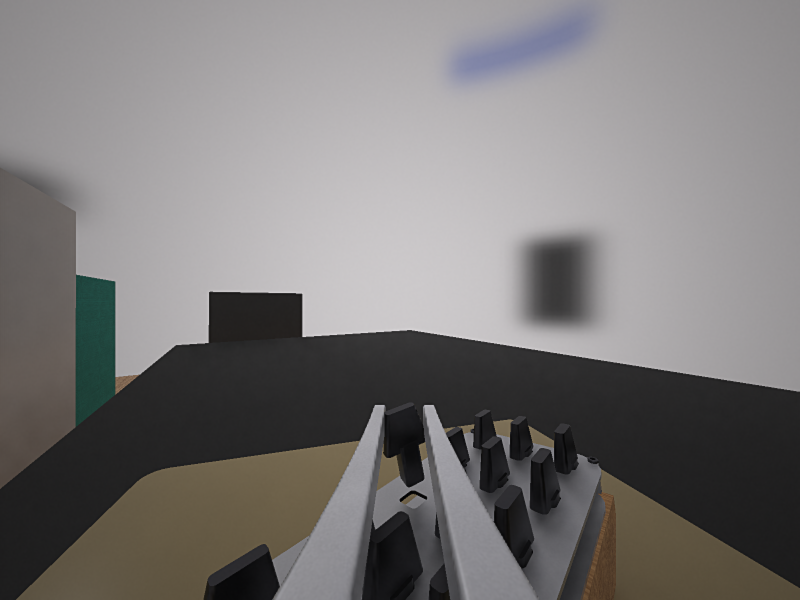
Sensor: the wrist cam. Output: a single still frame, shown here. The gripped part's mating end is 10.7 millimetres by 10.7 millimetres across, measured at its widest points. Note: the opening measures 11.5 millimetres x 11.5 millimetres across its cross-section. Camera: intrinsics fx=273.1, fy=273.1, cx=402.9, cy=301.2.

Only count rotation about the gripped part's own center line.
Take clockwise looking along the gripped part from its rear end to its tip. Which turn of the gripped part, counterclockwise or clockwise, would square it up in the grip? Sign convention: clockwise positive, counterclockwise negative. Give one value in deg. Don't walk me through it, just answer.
24.9
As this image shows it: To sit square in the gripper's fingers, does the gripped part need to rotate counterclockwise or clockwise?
Clockwise
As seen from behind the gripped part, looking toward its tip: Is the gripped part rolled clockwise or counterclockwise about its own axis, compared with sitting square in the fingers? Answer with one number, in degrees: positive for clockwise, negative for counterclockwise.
-24.9
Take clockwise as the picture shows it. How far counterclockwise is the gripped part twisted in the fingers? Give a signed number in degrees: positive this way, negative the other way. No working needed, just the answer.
24.9
